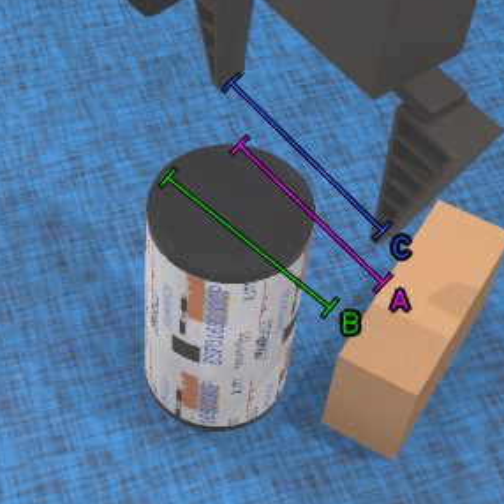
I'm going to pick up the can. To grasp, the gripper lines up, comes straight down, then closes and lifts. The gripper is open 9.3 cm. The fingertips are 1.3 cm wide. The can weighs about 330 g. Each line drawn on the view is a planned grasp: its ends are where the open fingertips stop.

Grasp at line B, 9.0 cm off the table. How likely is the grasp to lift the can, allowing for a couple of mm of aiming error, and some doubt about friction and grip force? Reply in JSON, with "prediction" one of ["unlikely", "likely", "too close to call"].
{"prediction": "likely"}
